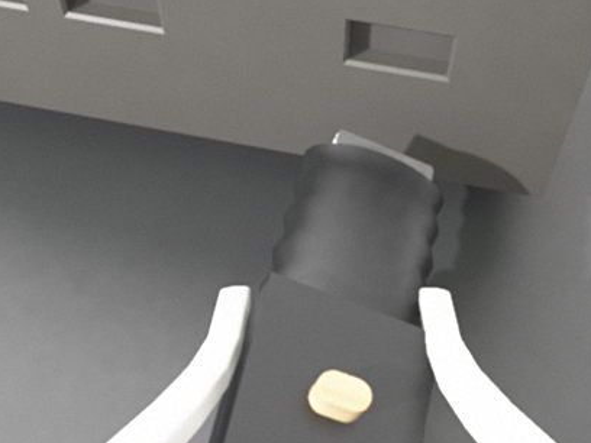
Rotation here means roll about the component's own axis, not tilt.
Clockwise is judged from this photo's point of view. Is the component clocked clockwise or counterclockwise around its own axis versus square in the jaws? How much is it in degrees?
19° clockwise
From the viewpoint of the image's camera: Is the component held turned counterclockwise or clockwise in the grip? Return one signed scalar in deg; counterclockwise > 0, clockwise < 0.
-19
